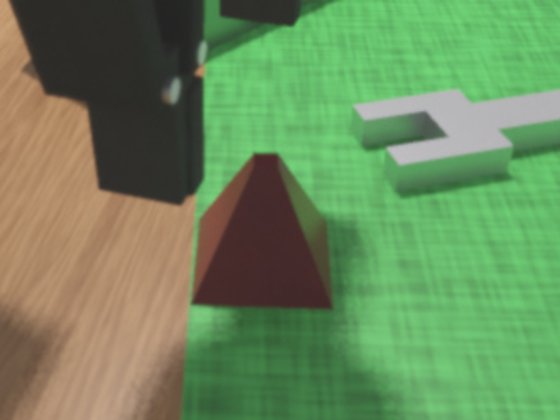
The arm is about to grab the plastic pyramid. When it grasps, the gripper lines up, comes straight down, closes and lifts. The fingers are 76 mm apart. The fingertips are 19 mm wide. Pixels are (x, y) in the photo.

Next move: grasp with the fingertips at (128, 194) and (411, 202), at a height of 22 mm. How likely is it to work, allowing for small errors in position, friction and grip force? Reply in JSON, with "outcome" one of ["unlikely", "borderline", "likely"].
{"outcome": "likely"}
